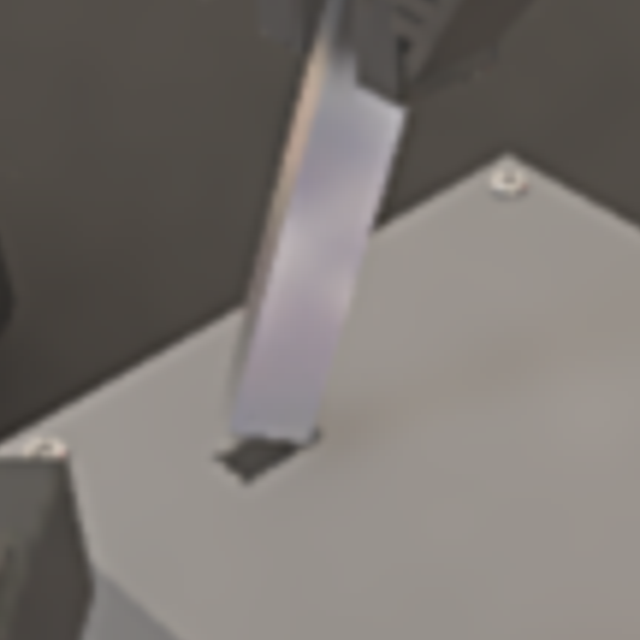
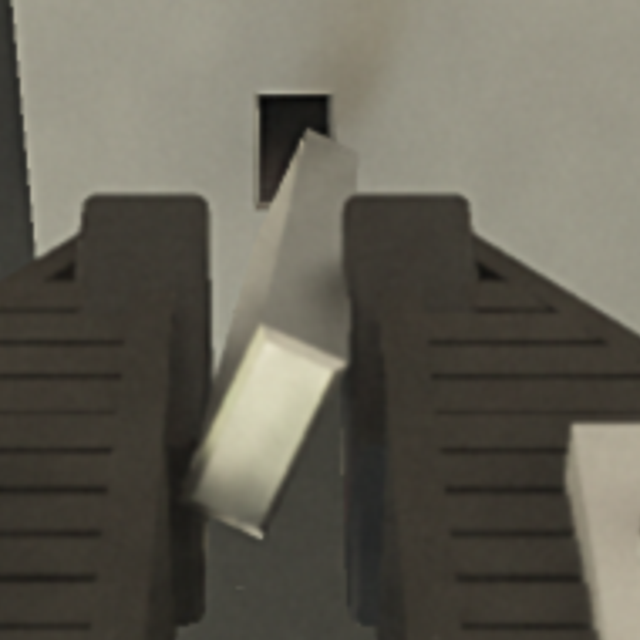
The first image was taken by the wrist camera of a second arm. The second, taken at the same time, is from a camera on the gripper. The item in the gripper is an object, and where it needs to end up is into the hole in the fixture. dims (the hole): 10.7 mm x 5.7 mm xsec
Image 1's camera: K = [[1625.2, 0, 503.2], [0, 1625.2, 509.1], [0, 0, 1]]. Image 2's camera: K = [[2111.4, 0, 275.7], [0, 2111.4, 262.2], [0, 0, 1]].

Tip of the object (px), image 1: (261, 432)
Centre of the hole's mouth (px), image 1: (268, 445)
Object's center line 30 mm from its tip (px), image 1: (333, 173)
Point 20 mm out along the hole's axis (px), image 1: (250, 305)
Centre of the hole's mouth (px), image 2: (295, 152)
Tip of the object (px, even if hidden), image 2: (307, 193)
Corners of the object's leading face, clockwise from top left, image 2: (310, 136), (349, 154), (305, 250), (265, 232)
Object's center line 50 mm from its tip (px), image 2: (279, 342)
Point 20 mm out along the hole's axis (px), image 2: (296, 318)
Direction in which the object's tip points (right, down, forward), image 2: [0.05, -0.20, 0.98]
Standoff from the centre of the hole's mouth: 3.5 mm
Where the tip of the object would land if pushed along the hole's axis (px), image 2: (307, 166)
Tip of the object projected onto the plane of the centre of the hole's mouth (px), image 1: (264, 455)
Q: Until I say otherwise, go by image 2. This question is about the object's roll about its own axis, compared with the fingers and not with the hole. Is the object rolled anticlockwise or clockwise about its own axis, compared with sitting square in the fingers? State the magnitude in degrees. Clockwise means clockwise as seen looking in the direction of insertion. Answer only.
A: Clockwise, 24°
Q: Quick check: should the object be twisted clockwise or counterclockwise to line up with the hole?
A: counterclockwise
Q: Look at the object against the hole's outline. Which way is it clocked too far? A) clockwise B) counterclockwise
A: A
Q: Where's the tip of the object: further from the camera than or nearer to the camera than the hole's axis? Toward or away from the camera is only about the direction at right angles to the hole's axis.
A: Further
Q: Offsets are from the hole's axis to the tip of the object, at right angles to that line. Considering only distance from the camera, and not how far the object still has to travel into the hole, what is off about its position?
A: It is too far from the camera
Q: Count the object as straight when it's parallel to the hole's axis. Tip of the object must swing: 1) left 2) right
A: 1
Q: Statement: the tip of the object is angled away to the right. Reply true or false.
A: true
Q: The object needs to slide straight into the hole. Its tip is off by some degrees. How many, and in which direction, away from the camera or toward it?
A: 28 degrees, away from the camera.
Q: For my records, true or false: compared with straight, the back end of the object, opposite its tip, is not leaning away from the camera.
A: True
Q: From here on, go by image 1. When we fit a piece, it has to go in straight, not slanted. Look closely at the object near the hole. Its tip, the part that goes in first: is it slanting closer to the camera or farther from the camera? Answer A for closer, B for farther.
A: A
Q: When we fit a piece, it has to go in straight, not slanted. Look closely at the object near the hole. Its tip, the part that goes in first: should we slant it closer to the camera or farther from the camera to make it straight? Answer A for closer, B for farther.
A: B
